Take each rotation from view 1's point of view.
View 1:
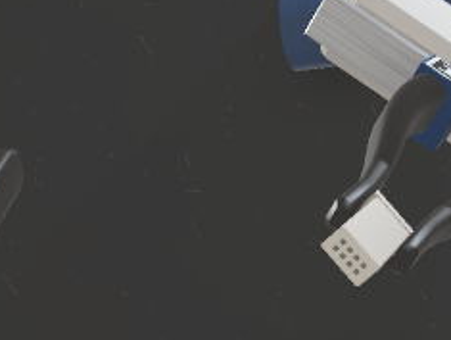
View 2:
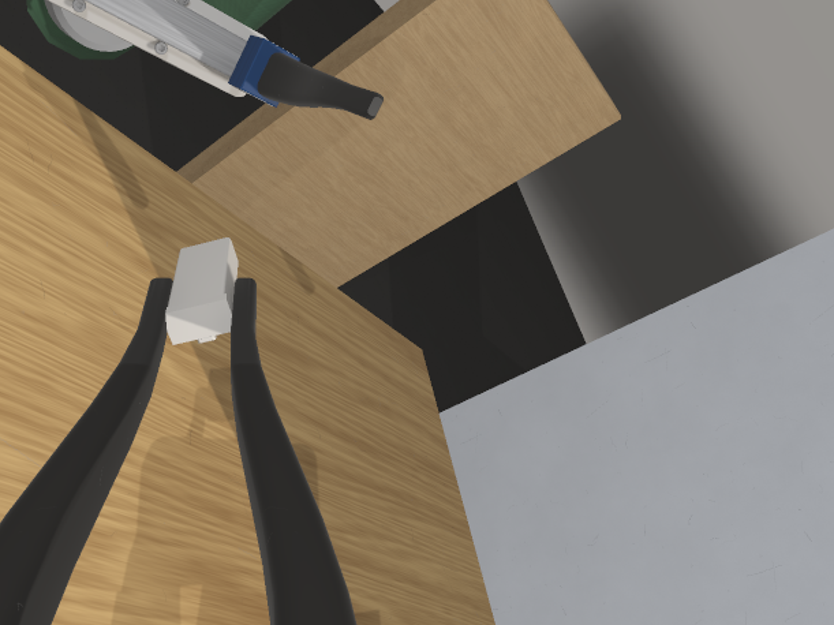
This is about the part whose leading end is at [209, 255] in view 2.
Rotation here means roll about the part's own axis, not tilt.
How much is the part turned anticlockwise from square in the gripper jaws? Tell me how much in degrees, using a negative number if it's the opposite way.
-15

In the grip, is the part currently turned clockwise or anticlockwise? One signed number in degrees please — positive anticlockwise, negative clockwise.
-15

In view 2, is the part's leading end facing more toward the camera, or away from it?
Away
